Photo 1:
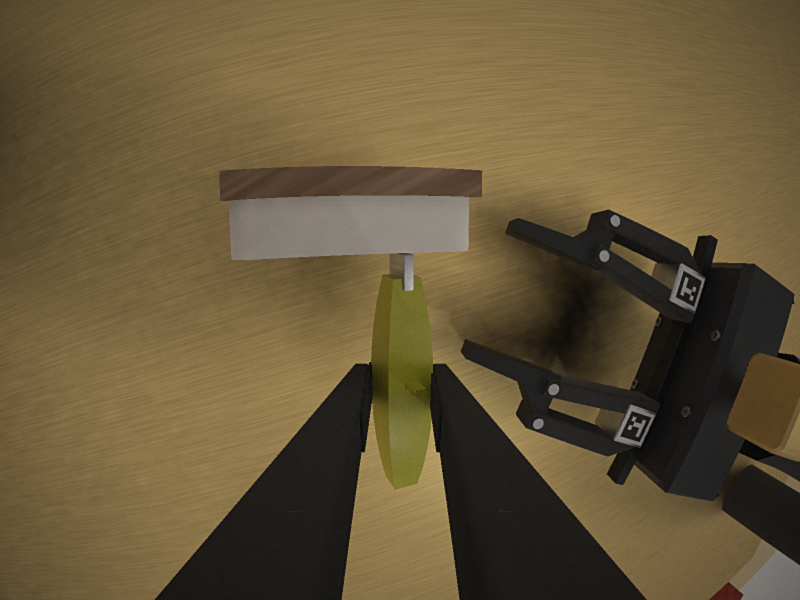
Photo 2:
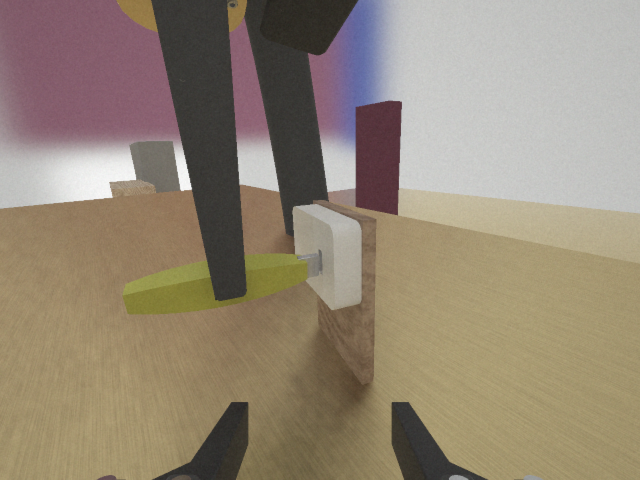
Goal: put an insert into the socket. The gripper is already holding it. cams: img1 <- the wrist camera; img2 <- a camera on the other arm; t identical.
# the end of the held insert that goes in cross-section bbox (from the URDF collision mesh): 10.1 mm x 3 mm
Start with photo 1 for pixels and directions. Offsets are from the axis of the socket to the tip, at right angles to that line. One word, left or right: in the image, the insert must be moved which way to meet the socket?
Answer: left

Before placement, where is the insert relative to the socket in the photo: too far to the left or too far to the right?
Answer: It's too far to the right.
